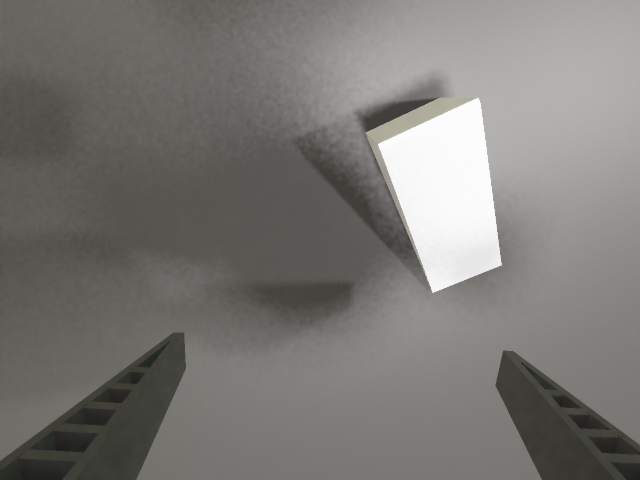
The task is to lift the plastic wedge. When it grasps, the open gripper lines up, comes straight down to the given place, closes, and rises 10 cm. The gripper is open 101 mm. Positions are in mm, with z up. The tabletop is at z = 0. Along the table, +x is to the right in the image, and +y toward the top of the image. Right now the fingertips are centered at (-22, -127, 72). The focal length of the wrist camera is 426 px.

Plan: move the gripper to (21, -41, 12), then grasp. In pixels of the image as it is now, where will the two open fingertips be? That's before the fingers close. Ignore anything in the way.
(321, 71) and (580, 86)

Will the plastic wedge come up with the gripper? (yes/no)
no

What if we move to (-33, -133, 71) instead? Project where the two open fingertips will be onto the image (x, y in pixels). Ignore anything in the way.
(153, 365) and (462, 382)

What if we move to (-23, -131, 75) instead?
(179, 365) and (497, 383)
